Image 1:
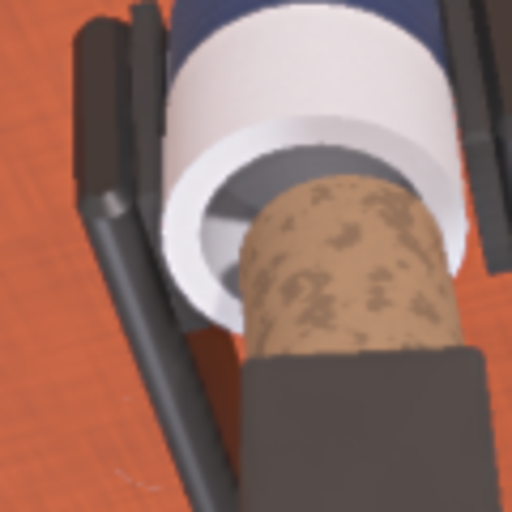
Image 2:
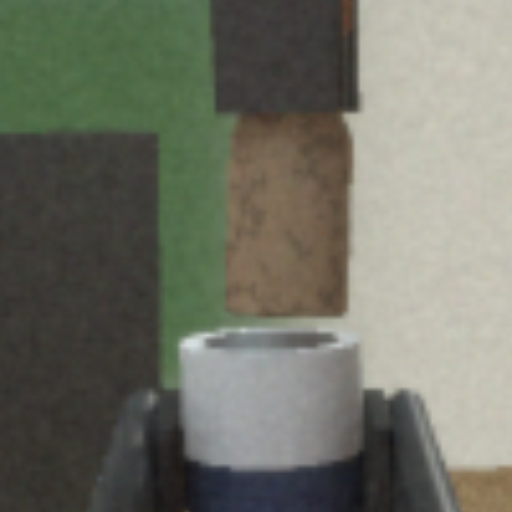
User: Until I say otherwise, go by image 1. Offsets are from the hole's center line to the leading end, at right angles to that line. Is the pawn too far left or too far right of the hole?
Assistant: right
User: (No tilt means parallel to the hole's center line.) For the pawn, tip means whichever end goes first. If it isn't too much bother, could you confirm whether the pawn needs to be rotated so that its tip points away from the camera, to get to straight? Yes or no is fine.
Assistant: No
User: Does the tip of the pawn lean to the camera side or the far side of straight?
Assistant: It leans to the far side, by 4°.
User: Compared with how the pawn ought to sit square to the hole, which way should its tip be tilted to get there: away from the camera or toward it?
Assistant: Toward it
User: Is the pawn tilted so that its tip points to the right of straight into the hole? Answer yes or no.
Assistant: no
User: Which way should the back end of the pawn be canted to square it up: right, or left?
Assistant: It should be canted left.
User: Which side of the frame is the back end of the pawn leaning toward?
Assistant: Right
